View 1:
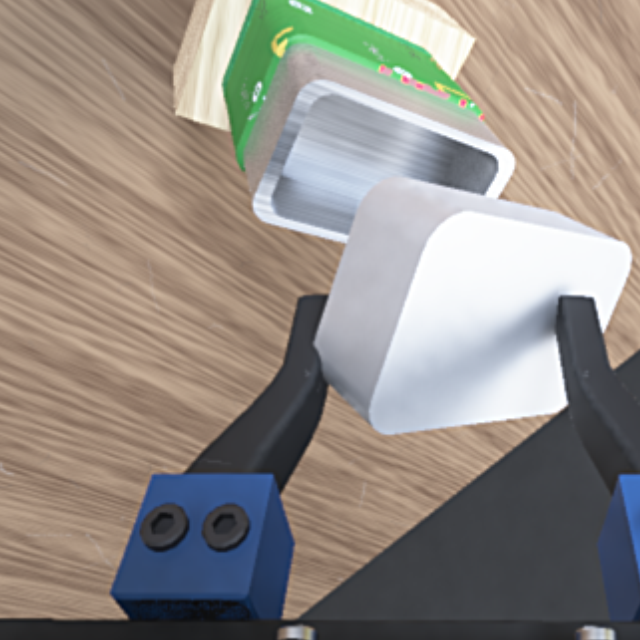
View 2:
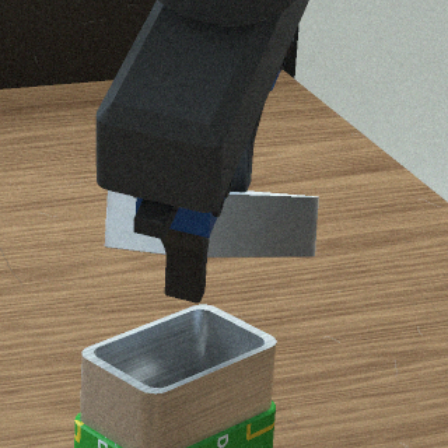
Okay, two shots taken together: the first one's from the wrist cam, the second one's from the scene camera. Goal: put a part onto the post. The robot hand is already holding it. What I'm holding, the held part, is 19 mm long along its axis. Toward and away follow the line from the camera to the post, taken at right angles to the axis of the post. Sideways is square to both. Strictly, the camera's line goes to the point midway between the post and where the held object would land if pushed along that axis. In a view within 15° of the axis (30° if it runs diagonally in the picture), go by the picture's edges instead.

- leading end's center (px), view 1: (453, 287)
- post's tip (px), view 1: (390, 185)
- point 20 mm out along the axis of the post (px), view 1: (415, 231)
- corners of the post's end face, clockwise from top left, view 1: (307, 72), (521, 155), (453, 270), (245, 217)
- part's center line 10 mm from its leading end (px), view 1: (487, 309)
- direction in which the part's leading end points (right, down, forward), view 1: [-0.64, -0.38, 0.67]
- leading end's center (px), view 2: (211, 251)
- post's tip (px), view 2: (180, 346)
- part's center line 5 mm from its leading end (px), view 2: (212, 235)
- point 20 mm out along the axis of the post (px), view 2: (183, 289)
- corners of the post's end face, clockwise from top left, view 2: (74, 352), (204, 301), (283, 341), (152, 397)
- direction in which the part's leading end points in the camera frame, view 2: [-0.06, 1.00, 0.07]
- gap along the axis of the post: 32.3 mm
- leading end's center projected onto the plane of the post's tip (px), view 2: (205, 344)
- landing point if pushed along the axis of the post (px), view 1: (409, 206)
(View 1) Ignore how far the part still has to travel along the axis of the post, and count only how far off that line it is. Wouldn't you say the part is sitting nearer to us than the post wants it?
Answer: No
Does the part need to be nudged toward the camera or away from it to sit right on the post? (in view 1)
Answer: Toward it
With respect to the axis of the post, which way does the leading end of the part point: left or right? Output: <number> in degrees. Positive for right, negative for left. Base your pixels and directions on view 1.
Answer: -21
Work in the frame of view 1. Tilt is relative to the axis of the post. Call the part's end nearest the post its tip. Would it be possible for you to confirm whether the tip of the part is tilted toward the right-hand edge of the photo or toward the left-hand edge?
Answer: It is tilted toward the left-hand edge.
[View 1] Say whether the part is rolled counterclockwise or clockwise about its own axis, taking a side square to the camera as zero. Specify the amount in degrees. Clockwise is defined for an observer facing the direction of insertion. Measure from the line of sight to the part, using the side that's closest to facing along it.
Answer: counterclockwise, 19°
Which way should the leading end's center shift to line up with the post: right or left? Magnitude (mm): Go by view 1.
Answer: left, 1.4 mm
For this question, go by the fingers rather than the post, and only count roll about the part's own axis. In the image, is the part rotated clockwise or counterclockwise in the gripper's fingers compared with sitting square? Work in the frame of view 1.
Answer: clockwise
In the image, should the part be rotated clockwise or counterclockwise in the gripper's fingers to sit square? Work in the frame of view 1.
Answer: counterclockwise
